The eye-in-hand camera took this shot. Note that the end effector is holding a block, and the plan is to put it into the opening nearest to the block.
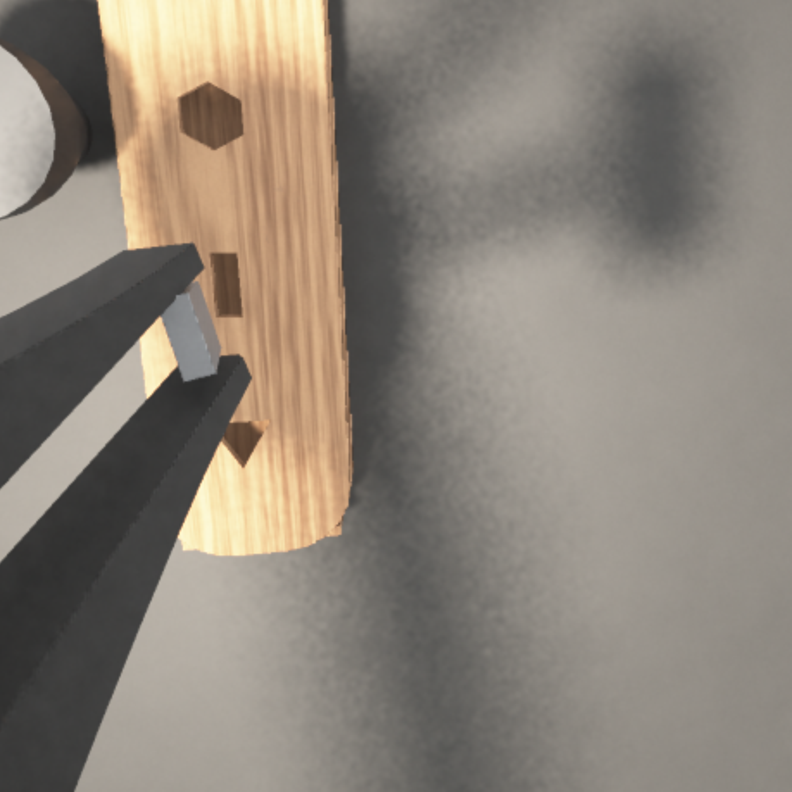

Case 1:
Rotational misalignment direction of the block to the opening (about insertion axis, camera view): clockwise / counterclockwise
counterclockwise
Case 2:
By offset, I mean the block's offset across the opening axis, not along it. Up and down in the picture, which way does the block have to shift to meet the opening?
Up
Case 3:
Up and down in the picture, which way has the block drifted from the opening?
Down
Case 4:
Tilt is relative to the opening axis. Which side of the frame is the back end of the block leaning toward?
Right
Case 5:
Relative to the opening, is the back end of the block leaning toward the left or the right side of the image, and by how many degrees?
Toward the right side, 11 degrees
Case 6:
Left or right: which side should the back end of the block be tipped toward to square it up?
Left
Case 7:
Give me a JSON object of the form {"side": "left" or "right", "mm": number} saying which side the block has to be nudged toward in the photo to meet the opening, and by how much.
{"side": "right", "mm": 2.0}
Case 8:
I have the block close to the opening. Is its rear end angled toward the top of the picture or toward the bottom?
Top
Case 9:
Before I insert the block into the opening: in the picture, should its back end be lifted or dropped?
Dropped
